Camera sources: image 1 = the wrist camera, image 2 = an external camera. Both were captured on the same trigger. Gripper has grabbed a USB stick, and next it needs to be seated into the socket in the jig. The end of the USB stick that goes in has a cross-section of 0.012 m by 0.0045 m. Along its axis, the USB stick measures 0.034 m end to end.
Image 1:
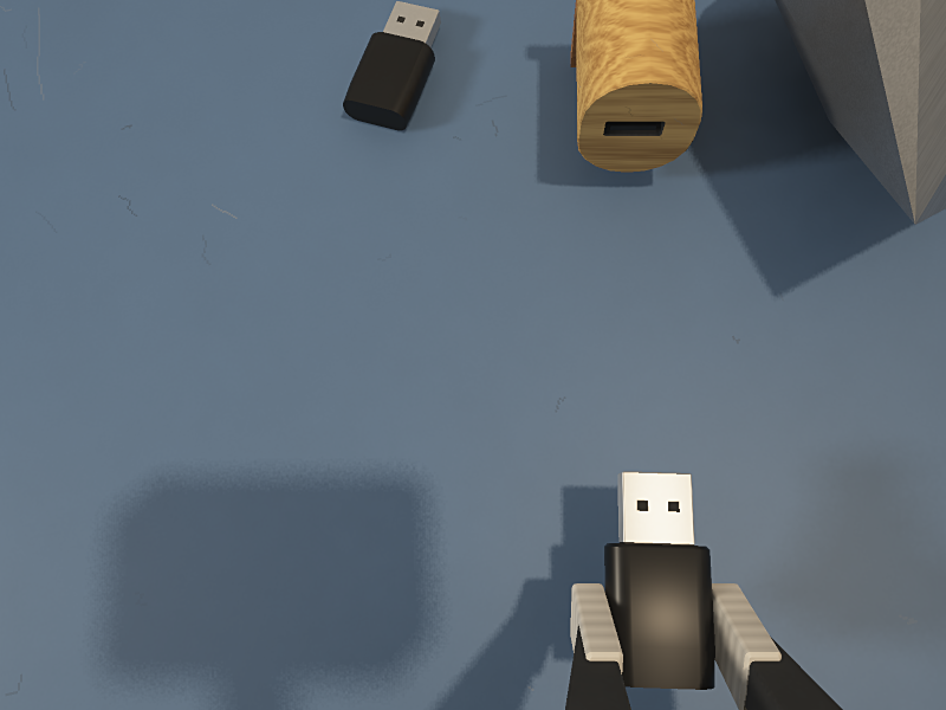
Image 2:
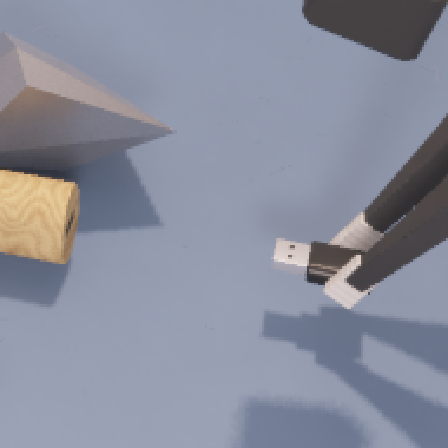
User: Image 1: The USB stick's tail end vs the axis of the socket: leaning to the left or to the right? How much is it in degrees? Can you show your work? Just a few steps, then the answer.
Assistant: Tip at (653, 473)
30 mm back along its center line: (660, 658)
If it were straight, that would be at (661, 659)
The difference has a component of 1.1 px to the left
At about 6.36 px/mm, that's 1.1 / 6.36 = 0.2 mm
Its tail end leans asin(0.2 / 30) = 0° that way
=> 0°
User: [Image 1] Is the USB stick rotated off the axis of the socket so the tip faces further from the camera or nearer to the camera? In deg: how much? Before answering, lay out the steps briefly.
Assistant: Tip at (653, 473)
30 mm back along its center line: (660, 658)
If it were straight, that would be at (661, 659)
The difference has a component of 0.8 px further from the camera
At about 0.67 px/mm, that's 0.8 / 0.67 = 1.2 mm
Its tail end leans asin(1.2 / 30) = 2° that way, so its tip points nearer to the camera
=> Nearer, 2°
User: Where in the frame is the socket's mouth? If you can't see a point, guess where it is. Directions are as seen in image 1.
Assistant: (633, 128)
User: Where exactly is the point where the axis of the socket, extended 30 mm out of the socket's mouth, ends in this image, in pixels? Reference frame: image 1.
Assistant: (638, 258)
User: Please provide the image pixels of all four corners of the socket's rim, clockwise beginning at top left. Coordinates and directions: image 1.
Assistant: (605, 121), (665, 121), (661, 135), (602, 135)
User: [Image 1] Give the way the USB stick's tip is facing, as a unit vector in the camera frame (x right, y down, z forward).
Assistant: [0.03, -0.97, 0.26]
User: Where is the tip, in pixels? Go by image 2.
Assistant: (273, 253)
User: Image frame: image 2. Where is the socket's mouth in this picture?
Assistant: (70, 223)
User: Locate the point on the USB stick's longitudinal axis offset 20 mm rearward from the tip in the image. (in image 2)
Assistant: (332, 265)
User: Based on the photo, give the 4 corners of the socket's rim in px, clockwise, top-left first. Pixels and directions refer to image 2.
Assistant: (74, 207), (74, 217), (66, 239), (66, 229)
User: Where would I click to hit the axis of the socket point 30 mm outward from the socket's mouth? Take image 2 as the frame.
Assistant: (152, 238)
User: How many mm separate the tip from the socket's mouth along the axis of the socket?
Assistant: 72.7 mm
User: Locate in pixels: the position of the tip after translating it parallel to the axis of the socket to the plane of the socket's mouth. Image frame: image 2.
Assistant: (71, 215)
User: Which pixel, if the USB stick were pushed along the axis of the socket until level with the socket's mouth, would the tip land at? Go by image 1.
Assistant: (640, 120)
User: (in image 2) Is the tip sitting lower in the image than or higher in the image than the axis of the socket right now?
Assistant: Higher
